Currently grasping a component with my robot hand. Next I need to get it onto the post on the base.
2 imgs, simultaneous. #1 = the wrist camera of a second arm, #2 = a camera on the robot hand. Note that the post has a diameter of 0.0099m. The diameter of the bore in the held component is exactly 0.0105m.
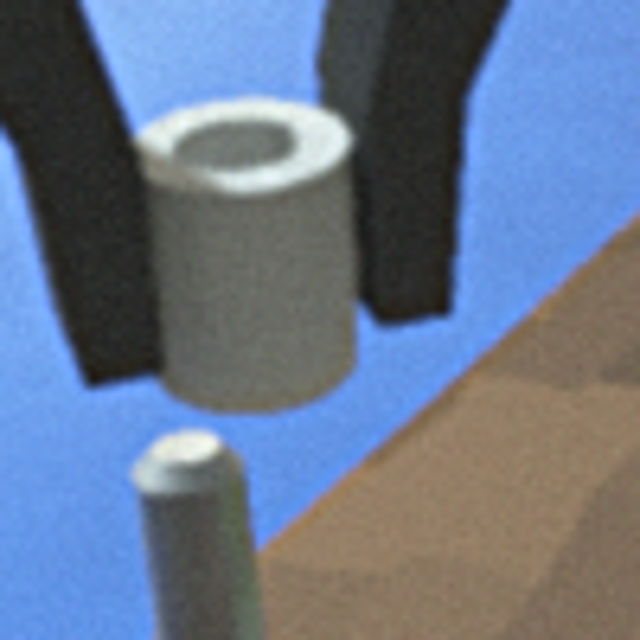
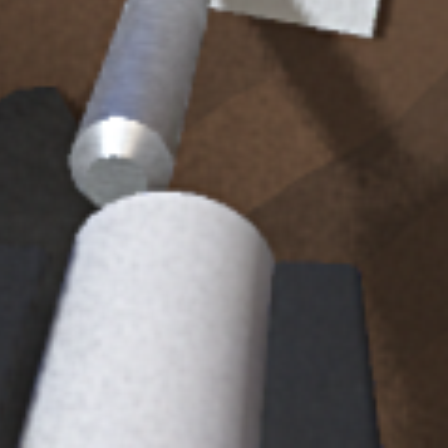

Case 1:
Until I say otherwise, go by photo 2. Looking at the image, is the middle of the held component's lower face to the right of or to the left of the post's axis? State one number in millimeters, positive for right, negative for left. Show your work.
Leading end at (173, 266), post at (116, 183)
Gap along the axis ≈ 6.8 mm
Pushed straight on, it lands at (187, 198)
Its miss has a component of 72.9 px right
Scale that way ≈ 10.78 px/mm
Offset = 72.9 / 10.78 = 6.8 mm
Final answer: +6.8
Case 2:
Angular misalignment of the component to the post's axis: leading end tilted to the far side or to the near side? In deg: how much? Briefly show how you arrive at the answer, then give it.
If it were straight, the component would be seen about 47° from end-on
It's seen about 55° from end-on
Its tail end leans 55 - 47 = 8° to the far side, so its leading end points to the near side
Final answer: Near side, 8 deg
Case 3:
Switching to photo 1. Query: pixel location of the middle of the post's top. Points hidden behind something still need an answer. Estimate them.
(185, 446)
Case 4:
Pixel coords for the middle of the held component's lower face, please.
(255, 363)
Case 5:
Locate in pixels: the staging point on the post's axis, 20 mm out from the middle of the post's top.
(155, 226)
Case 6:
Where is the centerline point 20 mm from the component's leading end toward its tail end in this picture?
(238, 146)
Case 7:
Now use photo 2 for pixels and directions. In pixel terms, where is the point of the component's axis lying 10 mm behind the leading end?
(150, 406)
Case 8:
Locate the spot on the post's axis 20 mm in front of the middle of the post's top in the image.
(46, 420)
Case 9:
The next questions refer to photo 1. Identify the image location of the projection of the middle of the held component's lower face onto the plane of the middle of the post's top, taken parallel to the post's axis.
(264, 436)
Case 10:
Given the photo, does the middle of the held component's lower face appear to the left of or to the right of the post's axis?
Right
